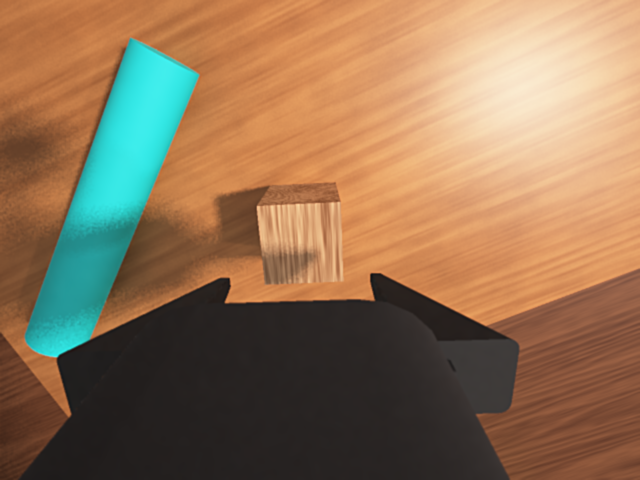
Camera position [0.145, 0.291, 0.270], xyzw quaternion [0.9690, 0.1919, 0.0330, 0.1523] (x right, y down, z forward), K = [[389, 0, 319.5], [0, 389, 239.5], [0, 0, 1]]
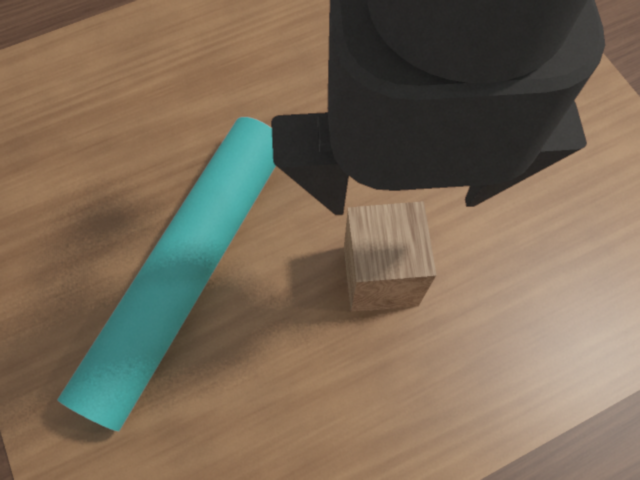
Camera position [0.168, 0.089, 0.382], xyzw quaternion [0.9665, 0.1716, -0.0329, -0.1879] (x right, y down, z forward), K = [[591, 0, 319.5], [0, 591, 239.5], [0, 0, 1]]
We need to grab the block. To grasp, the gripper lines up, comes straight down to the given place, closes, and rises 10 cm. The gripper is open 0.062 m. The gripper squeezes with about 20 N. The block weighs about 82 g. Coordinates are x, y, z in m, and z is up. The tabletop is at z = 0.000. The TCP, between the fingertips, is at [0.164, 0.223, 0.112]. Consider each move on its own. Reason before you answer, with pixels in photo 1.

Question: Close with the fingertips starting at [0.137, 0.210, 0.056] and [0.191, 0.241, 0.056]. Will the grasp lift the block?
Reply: Open fingertips: [252, 244] and [359, 231]
Their height above the table: 0.056 m
Way in: clear.
The fingers overlap it by 0.008 m from their tips.
Width at the pads: 0.045 m
Once gripped, the pads press on it about 5° from head-on.
Weight: about 82 g
Center of mass: [303, 228], 0.001 m horizontally from the middle of where it's gripped
The pads can hold that.
Answer: Yes.

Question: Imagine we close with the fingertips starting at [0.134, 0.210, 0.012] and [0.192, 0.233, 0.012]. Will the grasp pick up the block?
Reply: Open fingertips: [258, 222] and [348, 223]
Their height above the table: 0.012 m
Way in: clear.
The fingers overlap it by 0.053 m from their tips.
Width at the pads: 0.045 m
Once gripped, the pads press on it head-on.
Weight: about 82 g
Center of mass: [303, 228], 0.003 m horizontally from the middle of where it's gripped
The pads can hold that.
Answer: Yes

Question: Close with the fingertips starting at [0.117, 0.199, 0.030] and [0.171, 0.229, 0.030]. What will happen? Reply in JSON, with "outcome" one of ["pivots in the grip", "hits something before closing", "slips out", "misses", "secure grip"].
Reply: Open fingertips: [223, 235] and [318, 224]
Their height above the table: 0.030 m
Way in: a finger hits the block at [319, 245].
Answer: {"outcome": "hits something before closing"}

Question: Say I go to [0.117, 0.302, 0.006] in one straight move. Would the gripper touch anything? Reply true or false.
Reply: Path of the gripper's tip: [300, 280] to [283, 80]
Height above the table: 0.112 m to 0.006 m
Nothing is in the way.
Answer: false

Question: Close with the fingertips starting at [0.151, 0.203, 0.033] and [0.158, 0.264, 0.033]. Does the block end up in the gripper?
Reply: Open fingertips: [274, 250] and [321, 166]
Their height above the table: 0.033 m
Way in: a finger hits the block at [264, 267].
Answer: No

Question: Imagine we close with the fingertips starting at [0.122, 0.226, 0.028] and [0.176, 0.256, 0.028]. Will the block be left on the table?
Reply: Open fingertips: [245, 199] and [343, 188]
Their height above the table: 0.028 m
Way in: clear.
The fingers overlap it by 0.036 m from their tips.
Width at the pads: 0.045 m
Once gripped, the pads press on it head-on.
Weight: about 82 g
Center of mass: [303, 228], 0.023 m horizontally from the middle of where it's gripped
The pads can hold that.
Answer: No
